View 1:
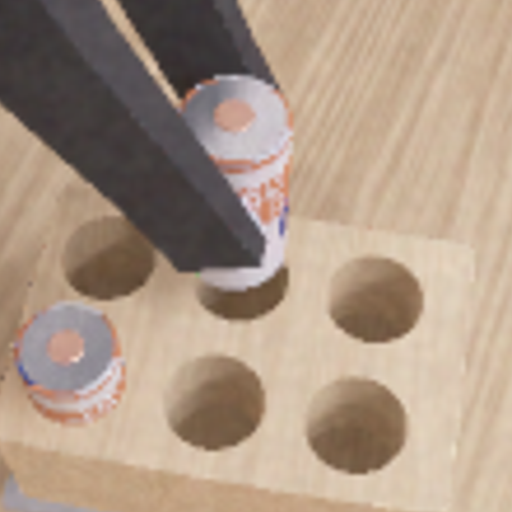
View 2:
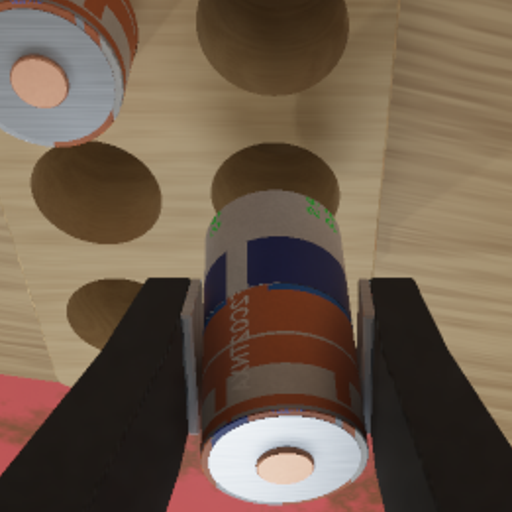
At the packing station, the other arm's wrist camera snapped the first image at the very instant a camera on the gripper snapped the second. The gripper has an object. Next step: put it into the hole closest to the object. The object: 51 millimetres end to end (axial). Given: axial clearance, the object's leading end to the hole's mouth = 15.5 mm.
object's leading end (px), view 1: (234, 246)
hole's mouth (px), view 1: (240, 277)
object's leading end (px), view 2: (273, 243)
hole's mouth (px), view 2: (275, 197)
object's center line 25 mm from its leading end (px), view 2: (278, 340)
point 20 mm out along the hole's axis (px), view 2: (273, 264)
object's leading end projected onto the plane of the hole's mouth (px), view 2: (275, 192)
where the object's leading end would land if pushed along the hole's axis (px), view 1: (235, 277)
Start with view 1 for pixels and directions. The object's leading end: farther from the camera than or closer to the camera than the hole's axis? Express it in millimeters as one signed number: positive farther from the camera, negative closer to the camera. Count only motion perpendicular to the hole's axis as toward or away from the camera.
0
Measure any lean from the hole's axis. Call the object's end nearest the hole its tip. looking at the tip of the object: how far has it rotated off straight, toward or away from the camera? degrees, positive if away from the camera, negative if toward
-3°
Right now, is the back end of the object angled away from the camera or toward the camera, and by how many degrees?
Away from the camera, 3 degrees
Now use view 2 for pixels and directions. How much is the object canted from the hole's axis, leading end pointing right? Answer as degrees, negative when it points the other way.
-4
